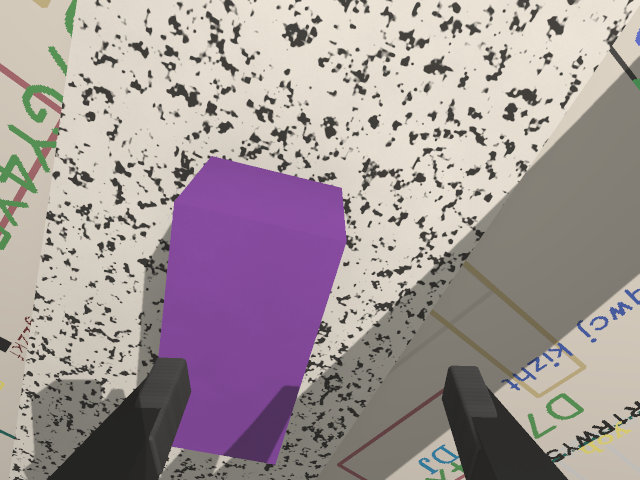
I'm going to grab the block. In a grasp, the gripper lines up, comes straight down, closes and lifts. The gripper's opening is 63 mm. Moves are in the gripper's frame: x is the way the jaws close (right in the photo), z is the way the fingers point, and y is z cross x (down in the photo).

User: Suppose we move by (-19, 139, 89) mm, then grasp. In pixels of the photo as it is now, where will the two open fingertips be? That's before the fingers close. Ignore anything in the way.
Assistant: (227, 437) and (335, 440)

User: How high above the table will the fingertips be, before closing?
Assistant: 33 mm

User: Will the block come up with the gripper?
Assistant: No.

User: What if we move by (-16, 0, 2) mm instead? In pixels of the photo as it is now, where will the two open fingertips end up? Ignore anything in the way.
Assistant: (129, 367) and (379, 374)

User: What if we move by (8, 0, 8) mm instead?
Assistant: (228, 354) and (468, 361)

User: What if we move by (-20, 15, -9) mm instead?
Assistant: (105, 443) and (361, 450)

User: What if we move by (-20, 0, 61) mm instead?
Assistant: (183, 252) and (352, 257)

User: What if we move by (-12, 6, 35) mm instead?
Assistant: (185, 309) and (377, 314)

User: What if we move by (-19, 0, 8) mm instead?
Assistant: (124, 351) and (363, 357)
